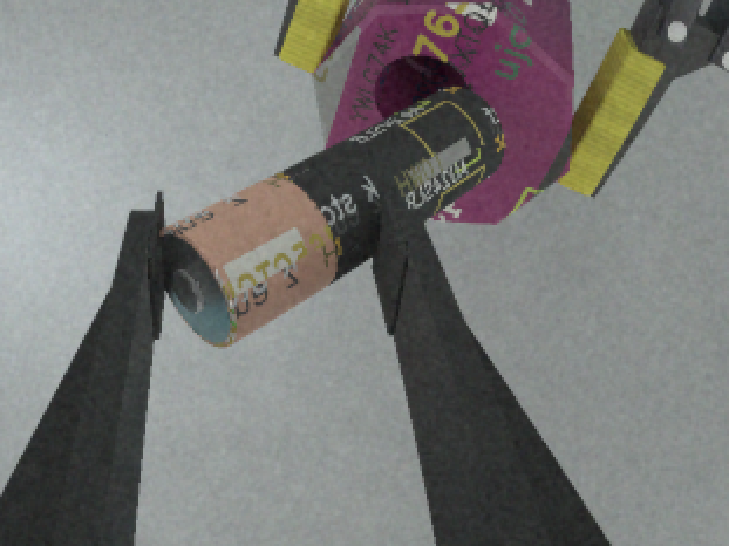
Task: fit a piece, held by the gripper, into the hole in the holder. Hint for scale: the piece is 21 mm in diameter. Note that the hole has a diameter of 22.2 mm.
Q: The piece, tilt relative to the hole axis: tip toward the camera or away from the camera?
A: away
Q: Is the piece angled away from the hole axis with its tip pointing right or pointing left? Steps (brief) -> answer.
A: Tip at (464, 133)
50 mm back along its center line: (288, 236)
If it were straight, that would be at (419, 313)
The difference has a component of 149.7 px left
At about 6.14 px/mm, that's 149.7 / 6.14 = 24.4 mm
Its rear end leans asin(24.4 / 50) = 29° that way, so its tip points right
Answer: right
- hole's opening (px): (422, 98)
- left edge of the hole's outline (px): (374, 86)
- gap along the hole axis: 9.5 mm
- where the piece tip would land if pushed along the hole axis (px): (469, 109)
